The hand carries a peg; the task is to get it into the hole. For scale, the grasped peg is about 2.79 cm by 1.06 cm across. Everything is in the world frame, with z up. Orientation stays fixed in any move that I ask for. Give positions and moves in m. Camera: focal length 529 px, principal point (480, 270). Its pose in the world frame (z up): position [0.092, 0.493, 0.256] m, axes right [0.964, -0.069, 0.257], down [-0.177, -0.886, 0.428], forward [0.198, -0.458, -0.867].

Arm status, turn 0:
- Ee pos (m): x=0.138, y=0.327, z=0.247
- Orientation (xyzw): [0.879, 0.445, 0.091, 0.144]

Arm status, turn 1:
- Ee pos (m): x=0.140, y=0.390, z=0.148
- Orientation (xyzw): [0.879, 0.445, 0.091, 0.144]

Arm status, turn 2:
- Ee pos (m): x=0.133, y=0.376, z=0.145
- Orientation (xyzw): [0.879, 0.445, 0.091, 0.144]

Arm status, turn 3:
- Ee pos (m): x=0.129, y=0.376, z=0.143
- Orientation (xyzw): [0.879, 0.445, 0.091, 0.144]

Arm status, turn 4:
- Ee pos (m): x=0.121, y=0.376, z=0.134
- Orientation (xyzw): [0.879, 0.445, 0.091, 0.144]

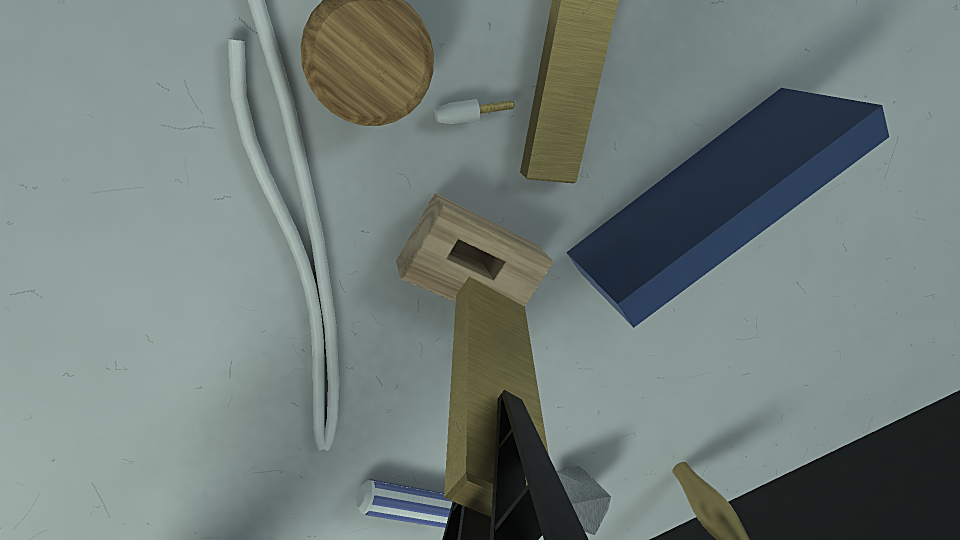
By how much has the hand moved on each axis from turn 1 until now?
x=-0.019, y=-0.014, z=-0.014
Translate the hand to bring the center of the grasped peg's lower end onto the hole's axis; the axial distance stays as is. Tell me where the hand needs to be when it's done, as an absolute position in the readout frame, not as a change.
x=0.126, y=0.373, z=0.134
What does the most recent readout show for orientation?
[0.879, 0.445, 0.091, 0.144]
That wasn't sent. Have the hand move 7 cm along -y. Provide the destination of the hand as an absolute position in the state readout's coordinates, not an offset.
x=0.121, y=0.306, z=0.134
